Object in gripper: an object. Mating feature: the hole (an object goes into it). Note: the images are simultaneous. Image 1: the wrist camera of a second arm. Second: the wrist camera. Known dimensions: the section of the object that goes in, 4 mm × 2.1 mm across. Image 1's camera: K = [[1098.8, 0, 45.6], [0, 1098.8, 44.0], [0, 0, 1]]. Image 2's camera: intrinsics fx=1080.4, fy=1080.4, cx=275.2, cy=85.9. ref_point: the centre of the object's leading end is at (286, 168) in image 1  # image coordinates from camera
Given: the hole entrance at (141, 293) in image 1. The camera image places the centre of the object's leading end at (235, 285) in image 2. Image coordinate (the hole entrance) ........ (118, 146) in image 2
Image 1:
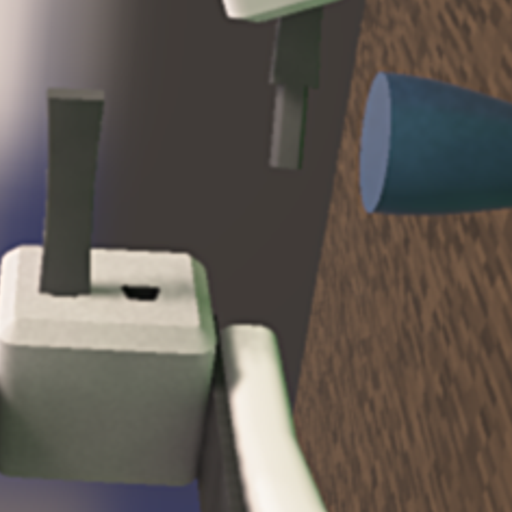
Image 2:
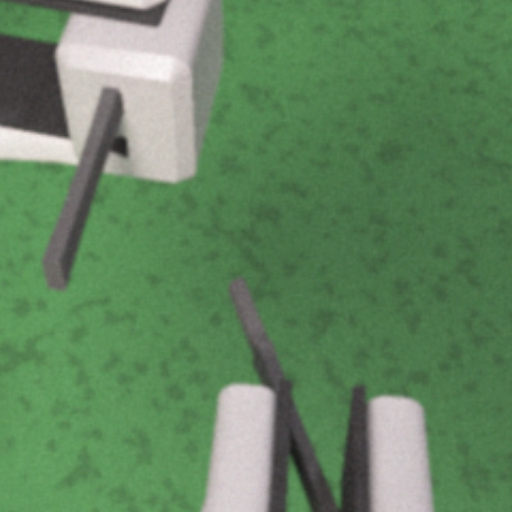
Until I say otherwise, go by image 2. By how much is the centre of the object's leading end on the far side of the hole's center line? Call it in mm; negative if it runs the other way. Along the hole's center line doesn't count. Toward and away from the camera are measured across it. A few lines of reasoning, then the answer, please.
Image 2: leading end at (235, 285), hole at (118, 146)
Image 1: leading end at (286, 168), hole at (141, 293)
Let g be the gap along the axis, d the offset away from image 2's camera, and s the offset to the right in image 2
s ≈ 20.7 mm
In image 2 it looks 14.1 mm out along the axis: 0.81 g + 0.59 d - 0.05 s = 14.1
In image 1 it looks 17.1 mm across the axis (right is positive): 1.0 d + 0.07 s = 17.1
Solving: g = 7.3 mm, d = 15.7 mm
Answer: 15.7

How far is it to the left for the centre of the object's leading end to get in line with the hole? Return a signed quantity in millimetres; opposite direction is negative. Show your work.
Leading end at (235, 285), hole at (118, 146)
Gap along the axis ≈ 7.3 mm
Pushed straight in, it lands at (244, 242)
Its miss has a component of 145.8 px to the right
Scale that way ≈ 7.03 px/mm
Offset = 145.8 / 7.03 = 20.7 mm
Answer: 20.7

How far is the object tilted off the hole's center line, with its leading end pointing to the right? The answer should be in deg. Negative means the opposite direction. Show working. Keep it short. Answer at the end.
Leading end at (235, 285)
30 mm back along its center line: (313, 482)
If it were straight, that would be at (192, 489)
The difference has a component of 117.0 px to the right
At about 7.85 px/mm, that's 117.0 / 7.85 = 14.9 mm
Its tail end leans asin(14.9 / 30) = 30° that way, so its leading end points to the left
Answer: -30
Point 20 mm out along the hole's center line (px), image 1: (155, 149)
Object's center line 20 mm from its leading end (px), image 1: (299, 15)
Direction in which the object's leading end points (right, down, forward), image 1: [-0.10, 0.99, -0.06]
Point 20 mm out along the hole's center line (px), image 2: (78, 270)
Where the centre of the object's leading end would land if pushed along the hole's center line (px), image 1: (278, 214)
